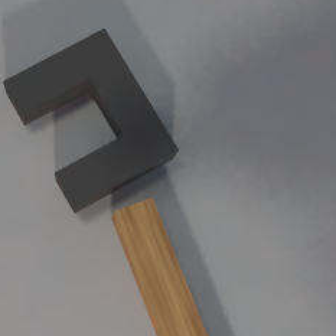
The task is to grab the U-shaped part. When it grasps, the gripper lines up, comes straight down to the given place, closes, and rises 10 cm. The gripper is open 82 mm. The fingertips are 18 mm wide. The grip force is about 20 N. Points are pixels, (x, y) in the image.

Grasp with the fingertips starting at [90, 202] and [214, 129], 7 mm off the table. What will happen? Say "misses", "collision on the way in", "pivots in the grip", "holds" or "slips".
collision on the way in
